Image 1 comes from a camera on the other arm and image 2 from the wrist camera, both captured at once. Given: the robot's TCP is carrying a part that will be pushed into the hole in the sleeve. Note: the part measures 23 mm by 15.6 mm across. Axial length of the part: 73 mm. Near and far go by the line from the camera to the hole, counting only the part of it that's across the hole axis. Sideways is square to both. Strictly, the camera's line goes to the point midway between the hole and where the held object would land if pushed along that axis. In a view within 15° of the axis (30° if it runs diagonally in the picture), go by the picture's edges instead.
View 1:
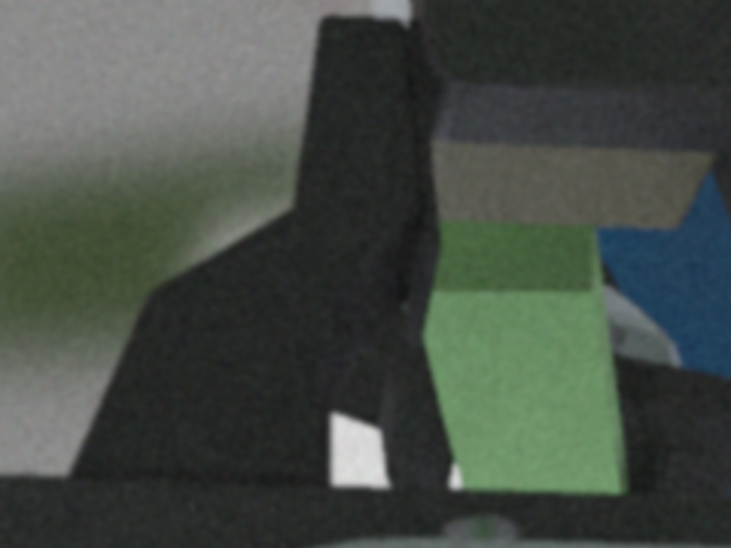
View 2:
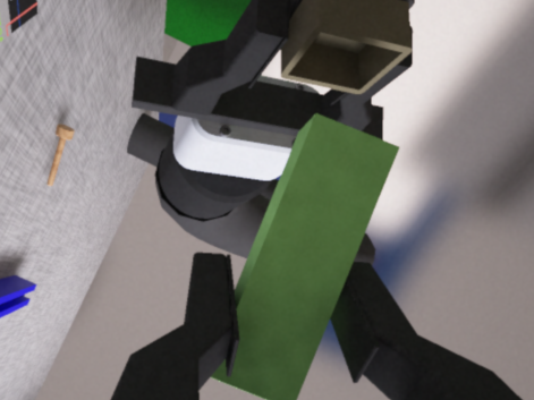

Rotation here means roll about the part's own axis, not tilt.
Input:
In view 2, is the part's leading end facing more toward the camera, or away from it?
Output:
away
